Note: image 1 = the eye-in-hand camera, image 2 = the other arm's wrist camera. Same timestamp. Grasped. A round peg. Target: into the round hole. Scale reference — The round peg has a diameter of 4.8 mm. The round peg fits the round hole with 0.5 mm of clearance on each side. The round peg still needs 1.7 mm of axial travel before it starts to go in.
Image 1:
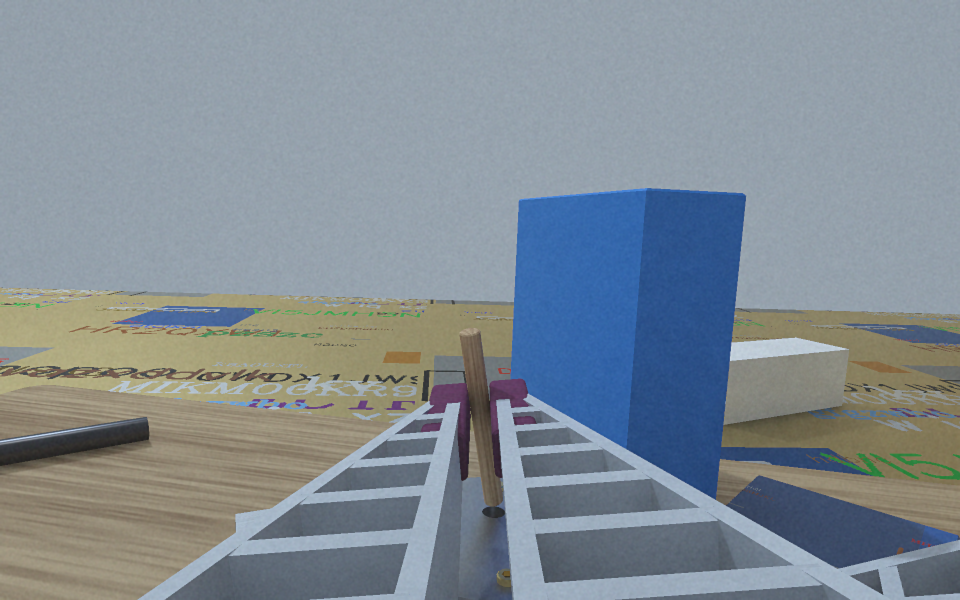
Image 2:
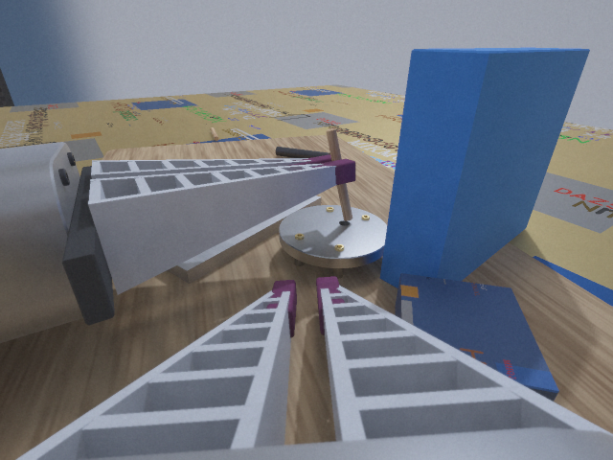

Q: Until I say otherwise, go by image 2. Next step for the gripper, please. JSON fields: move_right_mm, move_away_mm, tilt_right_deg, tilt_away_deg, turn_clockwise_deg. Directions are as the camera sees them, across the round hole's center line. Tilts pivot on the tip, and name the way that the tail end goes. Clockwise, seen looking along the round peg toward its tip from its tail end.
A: {"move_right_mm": -1.8, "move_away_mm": -1.4, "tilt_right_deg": 14, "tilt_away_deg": -1, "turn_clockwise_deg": 0}
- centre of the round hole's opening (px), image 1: [493, 512]
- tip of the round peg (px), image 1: [493, 501]
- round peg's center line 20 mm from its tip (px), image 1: [483, 431]
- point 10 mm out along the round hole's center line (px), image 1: [495, 473]
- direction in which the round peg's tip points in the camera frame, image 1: [0.13, 0.94, 0.31]
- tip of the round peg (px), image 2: [348, 219]
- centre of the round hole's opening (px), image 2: [344, 223]
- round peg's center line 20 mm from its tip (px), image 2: [341, 182]
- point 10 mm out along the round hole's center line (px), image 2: [345, 205]
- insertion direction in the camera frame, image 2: [-0.01, 0.88, 0.48]
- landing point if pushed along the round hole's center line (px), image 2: [348, 222]
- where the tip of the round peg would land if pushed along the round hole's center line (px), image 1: [493, 507]

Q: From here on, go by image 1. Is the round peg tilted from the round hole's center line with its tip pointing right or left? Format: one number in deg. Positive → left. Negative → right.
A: -9

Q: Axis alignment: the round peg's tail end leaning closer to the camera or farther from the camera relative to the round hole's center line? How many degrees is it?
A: 11 deg closer

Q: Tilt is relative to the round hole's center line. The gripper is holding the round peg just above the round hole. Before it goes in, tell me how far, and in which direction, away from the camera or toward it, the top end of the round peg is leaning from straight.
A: 11 degrees, toward the camera
